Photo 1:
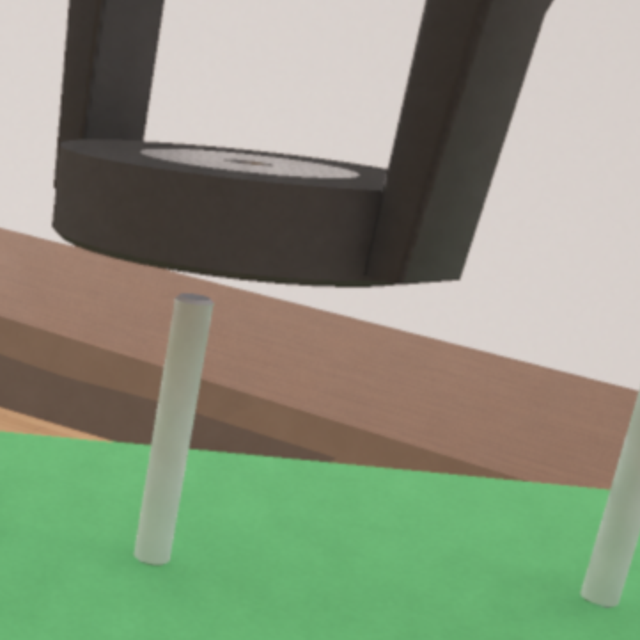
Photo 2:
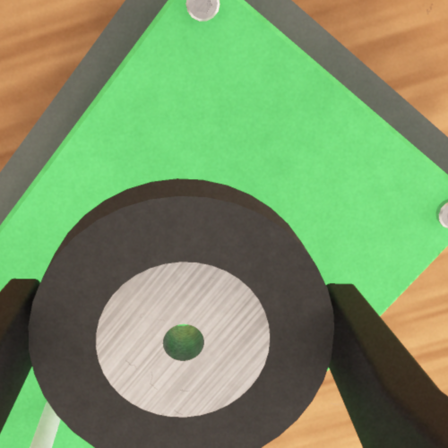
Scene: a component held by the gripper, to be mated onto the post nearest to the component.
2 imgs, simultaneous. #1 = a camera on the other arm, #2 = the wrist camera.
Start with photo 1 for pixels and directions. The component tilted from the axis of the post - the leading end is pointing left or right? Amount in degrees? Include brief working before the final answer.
Leading end at (234, 250)
10 mm back along its center line: (249, 153)
If it were straight, that would be at (251, 154)
The difference has a component of 2.0 px left
At about 9.84 px/mm, that's 2.0 / 9.84 = 0.2 mm
Its rear end leans asin(0.2 / 10) = 1° that way, so its leading end points right
So: Right, 1 degree
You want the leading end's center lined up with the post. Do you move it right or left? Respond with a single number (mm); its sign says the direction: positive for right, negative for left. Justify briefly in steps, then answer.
Leading end at (234, 250), post at (194, 296)
Gap along the axis ≈ 6.2 mm
Pushed straight on, it lands at (224, 308)
Its miss has a component of 31.1 px right
Scale that way ≈ 9.31 px/mm
Offset = 31.1 / 9.31 = 3.3 mm
So: -3.3
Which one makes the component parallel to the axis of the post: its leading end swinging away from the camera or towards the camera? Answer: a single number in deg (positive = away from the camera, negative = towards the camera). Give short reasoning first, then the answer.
Leading end at (234, 250)
10 mm back along its center line: (249, 153)
If it were straight, that would be at (251, 154)
The difference has a component of 0.1 px away from the camera
At about 0.87 px/mm, that's 0.1 / 0.87 = 0.1 mm
Its rear end leans asin(0.1 / 10) = 1° that way, so its leading end points towards the camera
So: 1
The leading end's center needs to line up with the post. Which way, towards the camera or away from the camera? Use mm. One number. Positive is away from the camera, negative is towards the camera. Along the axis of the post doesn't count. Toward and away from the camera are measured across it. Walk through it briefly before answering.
Photo 1: leading end at (234, 250), post at (194, 296)
Photo 2: leading end at (181, 309), post at (213, 294)
Let g be the gap along the axis, d the offset away from photo 1's camera, and s the offset to the right in photo 1
s ≈ 3.3 mm
In photo 1 it looks 5.4 mm out along the axis: 0.98 g + 0.19 d = 5.4
In photo 2 it looks 1.6 mm out along the axis: 0.44 g + 0.76 d + 0.48 s = 1.6
Solving: g = 6.2 mm, d = -3.6 mm
So: 3.6
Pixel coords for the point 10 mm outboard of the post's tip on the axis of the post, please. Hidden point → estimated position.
(210, 206)
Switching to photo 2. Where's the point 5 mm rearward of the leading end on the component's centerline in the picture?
(182, 326)
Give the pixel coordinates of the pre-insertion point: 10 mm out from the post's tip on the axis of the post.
(217, 326)
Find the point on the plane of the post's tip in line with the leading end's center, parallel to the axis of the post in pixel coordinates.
(181, 290)
